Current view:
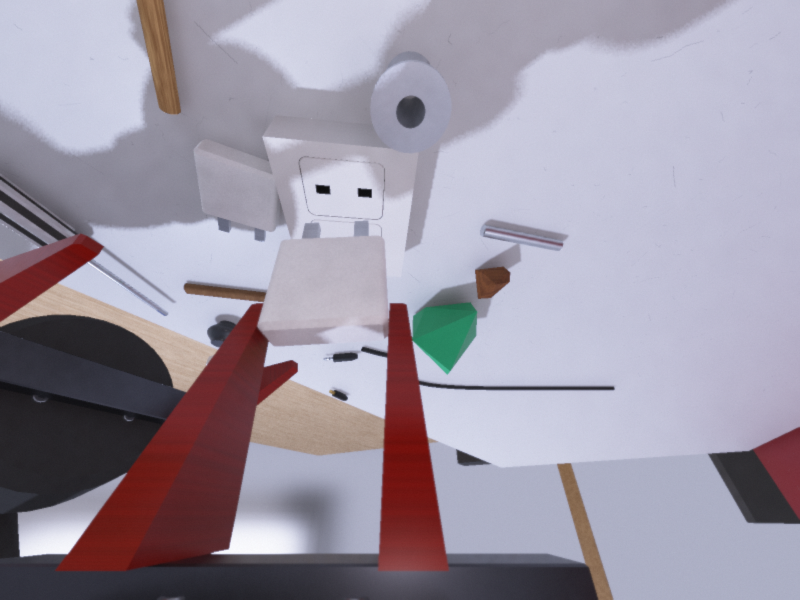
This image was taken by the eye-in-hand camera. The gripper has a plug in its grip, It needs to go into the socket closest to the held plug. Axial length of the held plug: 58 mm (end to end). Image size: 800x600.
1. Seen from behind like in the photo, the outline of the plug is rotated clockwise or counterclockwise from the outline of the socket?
counterclockwise

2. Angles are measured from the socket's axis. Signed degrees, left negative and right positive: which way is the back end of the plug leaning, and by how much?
+3°

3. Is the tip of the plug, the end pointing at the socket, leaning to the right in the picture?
No

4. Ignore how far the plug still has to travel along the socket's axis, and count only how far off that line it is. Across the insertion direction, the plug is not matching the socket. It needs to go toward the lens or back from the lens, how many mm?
Back from the lens, 4.0 mm.

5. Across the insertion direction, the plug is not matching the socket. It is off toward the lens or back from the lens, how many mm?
Toward the lens, 4.0 mm.

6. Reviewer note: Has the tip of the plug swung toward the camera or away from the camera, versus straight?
The tip has swung 2° away from the camera.
